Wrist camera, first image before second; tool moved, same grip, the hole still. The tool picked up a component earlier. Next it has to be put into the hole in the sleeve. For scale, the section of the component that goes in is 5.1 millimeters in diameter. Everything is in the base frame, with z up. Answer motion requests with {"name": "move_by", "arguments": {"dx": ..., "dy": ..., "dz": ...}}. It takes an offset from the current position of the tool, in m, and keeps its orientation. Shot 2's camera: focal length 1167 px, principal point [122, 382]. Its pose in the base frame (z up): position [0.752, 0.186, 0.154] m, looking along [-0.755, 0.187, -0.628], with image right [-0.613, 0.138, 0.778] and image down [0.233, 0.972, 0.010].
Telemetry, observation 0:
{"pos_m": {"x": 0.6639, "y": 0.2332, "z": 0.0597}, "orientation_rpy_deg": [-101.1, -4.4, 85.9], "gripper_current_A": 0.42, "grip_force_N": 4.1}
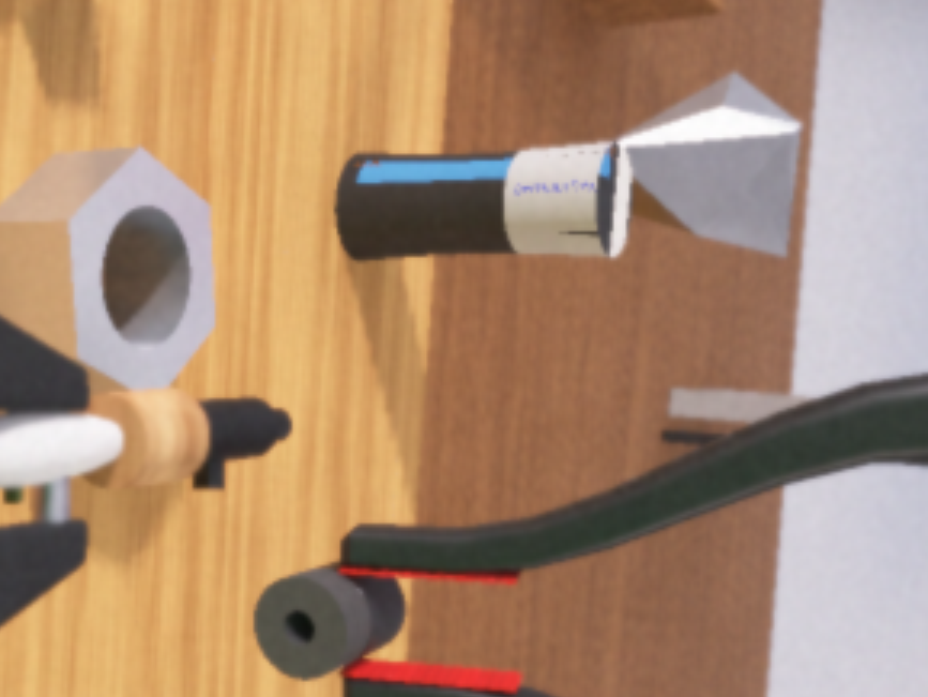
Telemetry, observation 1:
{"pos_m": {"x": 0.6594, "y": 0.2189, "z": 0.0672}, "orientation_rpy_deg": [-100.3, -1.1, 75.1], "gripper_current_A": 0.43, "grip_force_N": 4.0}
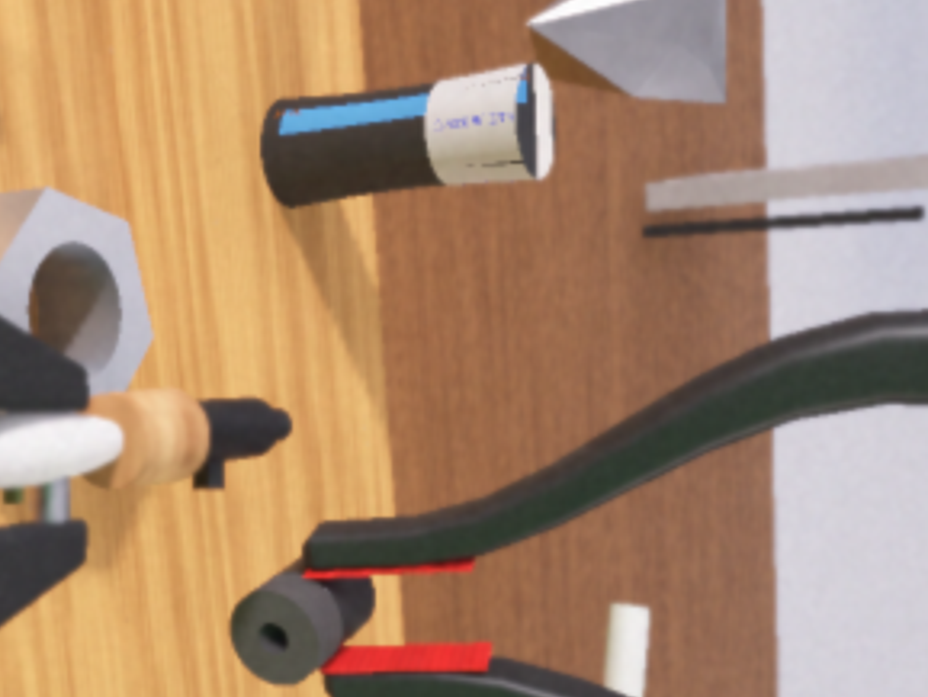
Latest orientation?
[-100.3, -1.1, 75.1]
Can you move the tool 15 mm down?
{"name": "move_by", "arguments": {"dx": 0.0000, "dy": 0.0000, "dz": -0.0150}}
